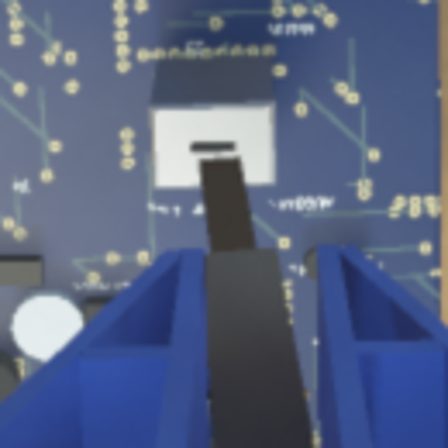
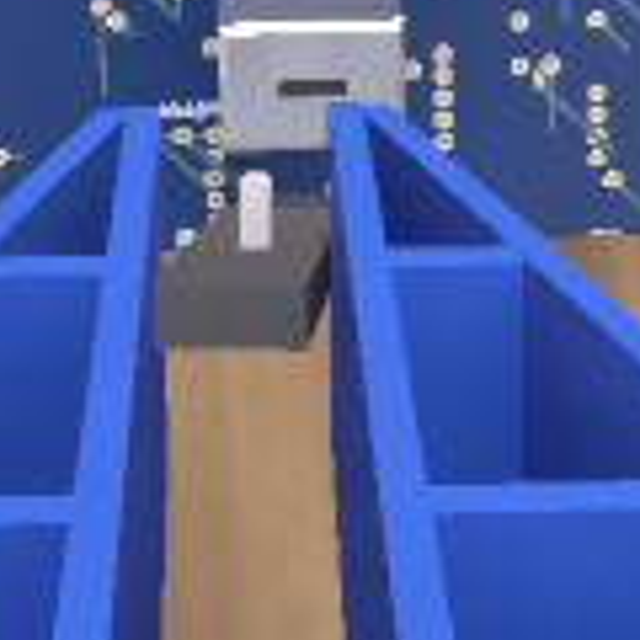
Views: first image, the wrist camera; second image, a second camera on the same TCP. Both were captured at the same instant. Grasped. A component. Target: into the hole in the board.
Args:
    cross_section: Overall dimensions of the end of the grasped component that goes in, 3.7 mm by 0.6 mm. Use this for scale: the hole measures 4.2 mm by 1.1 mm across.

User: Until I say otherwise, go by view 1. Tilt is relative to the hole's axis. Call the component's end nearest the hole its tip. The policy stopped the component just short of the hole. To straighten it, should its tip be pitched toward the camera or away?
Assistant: Its tip should be pitched away from the camera.
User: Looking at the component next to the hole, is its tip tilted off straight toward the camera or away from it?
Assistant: Its tip is tilted off toward the camera.
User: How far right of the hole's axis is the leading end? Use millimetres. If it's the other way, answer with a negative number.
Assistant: 0.6
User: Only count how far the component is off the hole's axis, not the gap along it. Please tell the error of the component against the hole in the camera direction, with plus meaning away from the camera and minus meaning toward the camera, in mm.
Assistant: -2.8 mm
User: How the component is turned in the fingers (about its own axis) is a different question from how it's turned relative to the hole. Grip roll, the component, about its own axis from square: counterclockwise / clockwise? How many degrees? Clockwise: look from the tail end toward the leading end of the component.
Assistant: 1 degree clockwise
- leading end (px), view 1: [219, 159]
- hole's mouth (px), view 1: [213, 147]
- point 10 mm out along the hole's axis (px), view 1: [210, 191]
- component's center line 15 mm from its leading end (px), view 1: [239, 284]
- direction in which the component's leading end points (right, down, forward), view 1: [-0.14, -0.49, 0.86]
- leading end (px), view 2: [305, 199]
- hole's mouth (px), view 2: [312, 88]
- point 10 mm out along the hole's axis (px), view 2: [318, 154]
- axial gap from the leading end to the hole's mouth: 9.7 mm
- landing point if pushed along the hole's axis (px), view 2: [300, 132]
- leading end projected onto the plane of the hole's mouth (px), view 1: [221, 118]
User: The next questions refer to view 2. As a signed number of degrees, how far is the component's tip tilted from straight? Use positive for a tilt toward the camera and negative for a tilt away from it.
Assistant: -17°
